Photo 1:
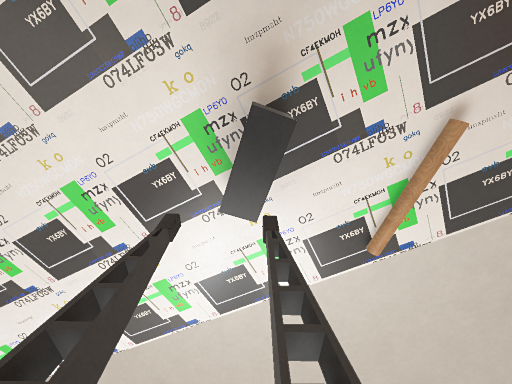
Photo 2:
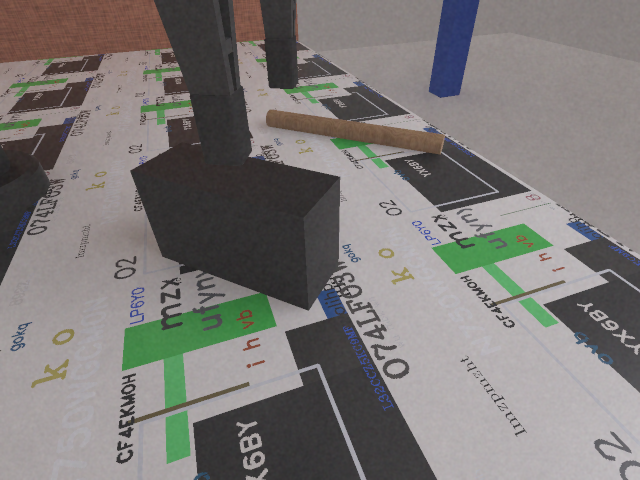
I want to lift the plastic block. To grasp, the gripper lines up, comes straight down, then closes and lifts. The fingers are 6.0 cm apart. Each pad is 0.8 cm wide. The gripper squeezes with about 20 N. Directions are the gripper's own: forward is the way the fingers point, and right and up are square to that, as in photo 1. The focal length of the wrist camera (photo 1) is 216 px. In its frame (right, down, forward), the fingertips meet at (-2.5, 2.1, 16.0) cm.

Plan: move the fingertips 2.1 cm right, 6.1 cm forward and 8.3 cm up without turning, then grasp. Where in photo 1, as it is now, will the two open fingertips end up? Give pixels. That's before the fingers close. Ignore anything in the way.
(216, 95) and (288, 97)

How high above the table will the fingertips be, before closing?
3.4 cm

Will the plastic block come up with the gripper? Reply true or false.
false

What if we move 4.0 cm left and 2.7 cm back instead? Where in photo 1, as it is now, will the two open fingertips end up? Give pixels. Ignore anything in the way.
(103, 242) and (200, 244)

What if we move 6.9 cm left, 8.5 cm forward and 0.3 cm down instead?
(142, 179) and (197, 180)

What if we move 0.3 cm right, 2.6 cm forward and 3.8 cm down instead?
(198, 240) and (263, 241)

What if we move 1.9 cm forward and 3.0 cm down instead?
(191, 237) and (260, 238)

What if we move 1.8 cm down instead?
(183, 240) and (261, 241)

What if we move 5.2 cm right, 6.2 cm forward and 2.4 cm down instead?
(252, 208) and (309, 209)

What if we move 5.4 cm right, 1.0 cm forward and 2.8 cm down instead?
(254, 243) and (325, 245)
